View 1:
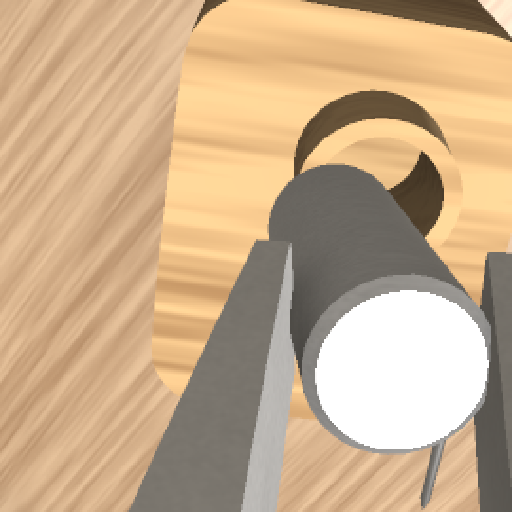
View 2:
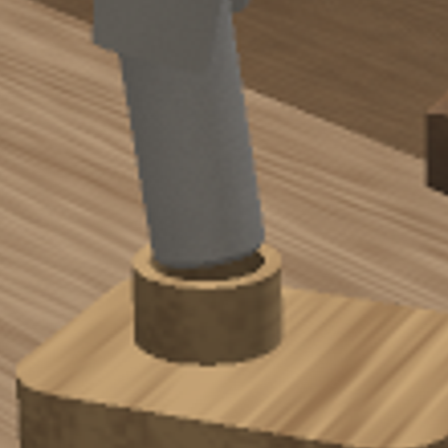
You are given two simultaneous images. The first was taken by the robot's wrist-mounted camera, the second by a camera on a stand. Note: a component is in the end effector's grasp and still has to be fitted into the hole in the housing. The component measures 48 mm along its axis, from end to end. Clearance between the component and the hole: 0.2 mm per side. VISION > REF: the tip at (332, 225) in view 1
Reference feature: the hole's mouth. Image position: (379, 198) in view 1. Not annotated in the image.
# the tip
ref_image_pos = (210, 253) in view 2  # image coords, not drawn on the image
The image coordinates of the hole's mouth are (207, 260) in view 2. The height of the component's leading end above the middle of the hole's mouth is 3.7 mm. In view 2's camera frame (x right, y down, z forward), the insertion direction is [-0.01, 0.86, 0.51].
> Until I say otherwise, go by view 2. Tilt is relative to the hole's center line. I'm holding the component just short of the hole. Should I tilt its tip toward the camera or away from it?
Away from the camera.

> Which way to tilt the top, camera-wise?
Toward the camera.

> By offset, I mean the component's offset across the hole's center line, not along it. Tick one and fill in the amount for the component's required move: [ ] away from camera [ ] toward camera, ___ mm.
Away from camera, 6.9 mm

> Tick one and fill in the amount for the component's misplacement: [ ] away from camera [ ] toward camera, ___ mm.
Toward camera, 6.9 mm

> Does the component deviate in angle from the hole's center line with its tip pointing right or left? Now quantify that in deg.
right, 8°

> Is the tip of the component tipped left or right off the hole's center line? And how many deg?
right, 8°
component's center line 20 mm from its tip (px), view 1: (355, 272)
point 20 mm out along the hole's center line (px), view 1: (395, 266)
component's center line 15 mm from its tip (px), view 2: (194, 155)
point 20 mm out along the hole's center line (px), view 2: (205, 134)
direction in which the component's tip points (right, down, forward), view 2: [0.14, 0.90, 0.41]
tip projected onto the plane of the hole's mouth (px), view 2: (210, 277)
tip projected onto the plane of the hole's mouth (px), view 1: (331, 214)
